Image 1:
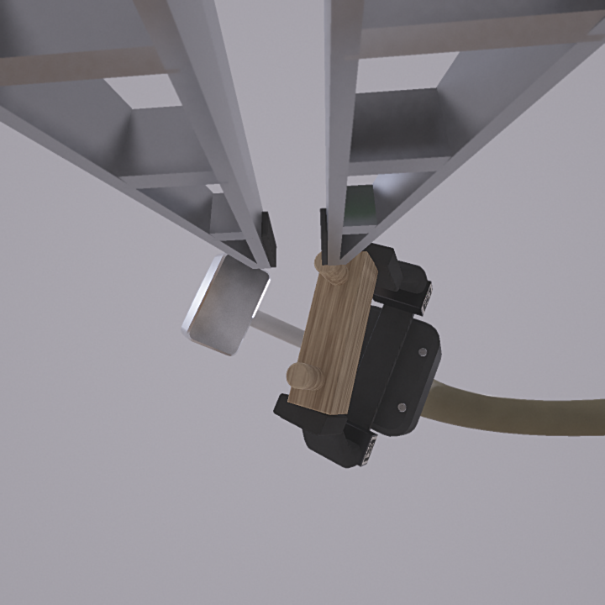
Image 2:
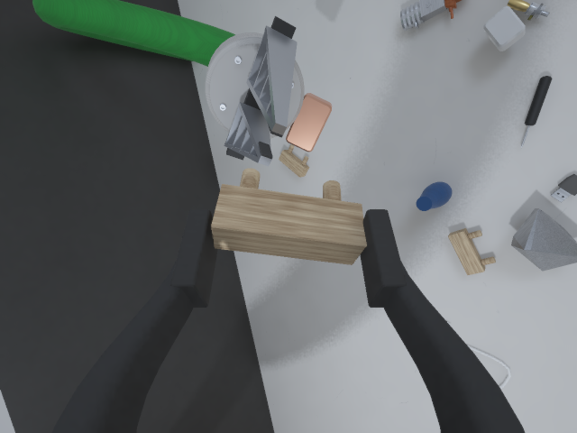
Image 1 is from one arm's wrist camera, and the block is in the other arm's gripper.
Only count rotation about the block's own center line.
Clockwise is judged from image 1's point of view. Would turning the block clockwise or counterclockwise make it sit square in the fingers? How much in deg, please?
9° clockwise

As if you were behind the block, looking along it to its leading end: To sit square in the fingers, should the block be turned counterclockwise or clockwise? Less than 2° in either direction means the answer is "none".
counterclockwise

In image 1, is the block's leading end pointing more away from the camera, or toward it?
toward

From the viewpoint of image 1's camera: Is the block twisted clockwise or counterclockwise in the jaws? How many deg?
9° counterclockwise
